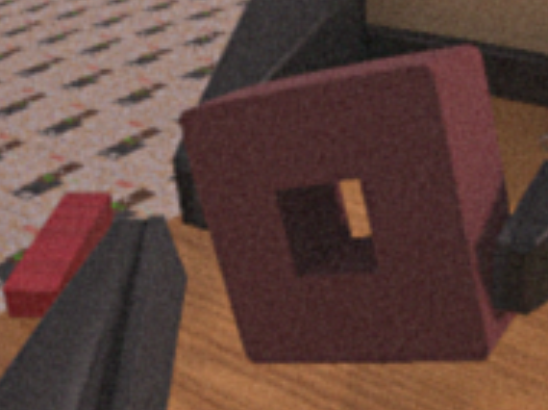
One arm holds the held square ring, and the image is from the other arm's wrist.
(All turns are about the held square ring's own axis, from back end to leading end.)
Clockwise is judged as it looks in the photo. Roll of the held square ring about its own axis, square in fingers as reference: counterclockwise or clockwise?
Counterclockwise

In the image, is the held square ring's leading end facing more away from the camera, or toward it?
Toward
